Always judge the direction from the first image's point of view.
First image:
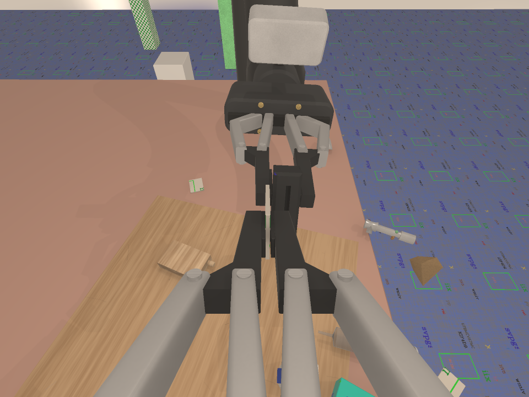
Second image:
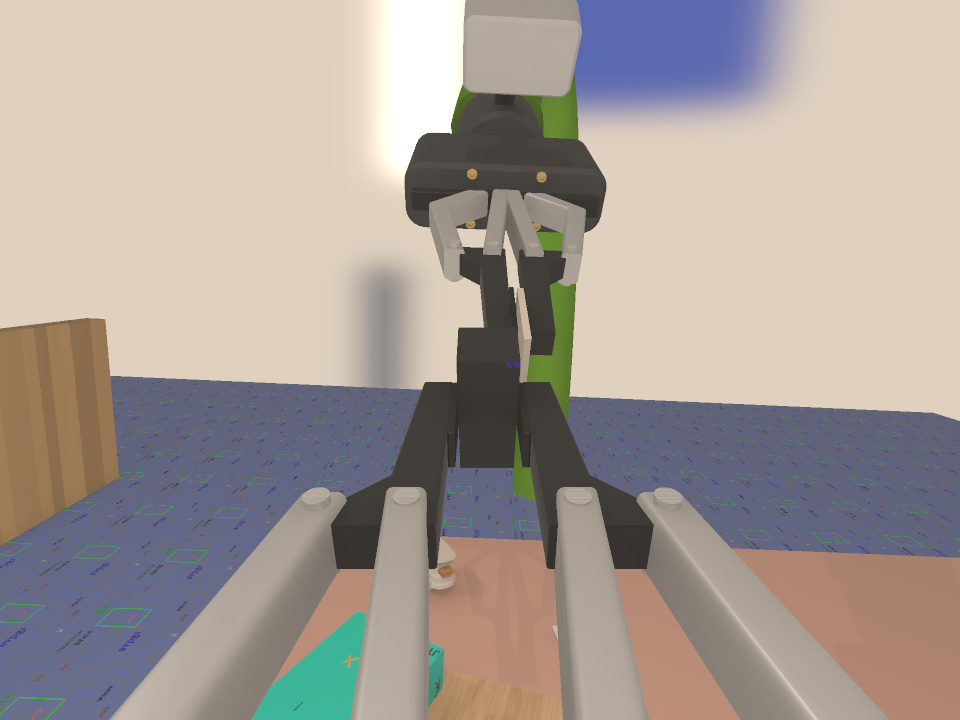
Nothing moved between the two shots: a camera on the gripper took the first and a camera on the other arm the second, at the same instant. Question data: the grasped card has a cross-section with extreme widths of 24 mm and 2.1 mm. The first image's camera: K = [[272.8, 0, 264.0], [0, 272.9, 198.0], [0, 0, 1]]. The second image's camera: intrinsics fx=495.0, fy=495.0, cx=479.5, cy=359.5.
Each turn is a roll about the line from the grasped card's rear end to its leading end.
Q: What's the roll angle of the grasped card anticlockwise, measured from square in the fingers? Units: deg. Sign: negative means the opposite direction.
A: 0
